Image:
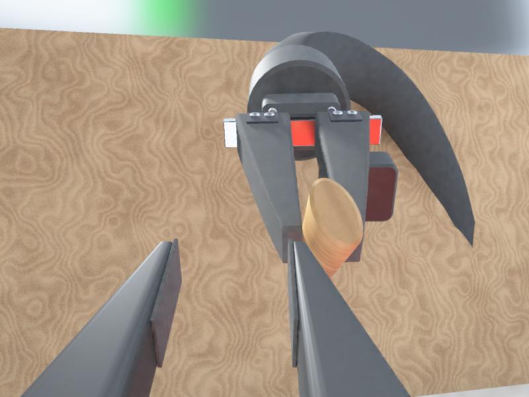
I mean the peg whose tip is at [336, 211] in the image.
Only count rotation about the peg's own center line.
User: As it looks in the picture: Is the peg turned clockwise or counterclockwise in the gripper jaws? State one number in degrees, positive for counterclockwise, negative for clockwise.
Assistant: 25
